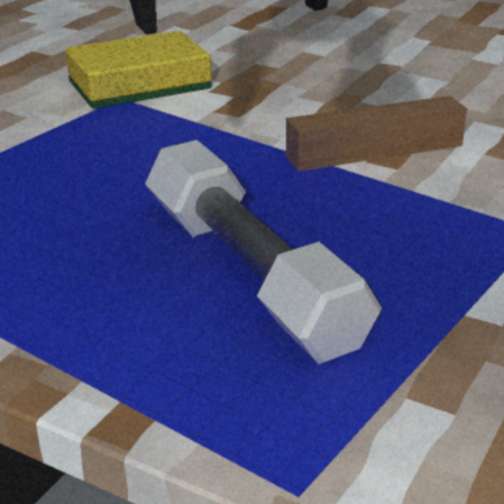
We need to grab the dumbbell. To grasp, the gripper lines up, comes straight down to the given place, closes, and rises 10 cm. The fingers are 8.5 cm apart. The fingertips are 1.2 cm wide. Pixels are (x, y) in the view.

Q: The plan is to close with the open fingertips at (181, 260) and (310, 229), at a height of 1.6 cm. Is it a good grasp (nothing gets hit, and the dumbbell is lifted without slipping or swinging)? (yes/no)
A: yes
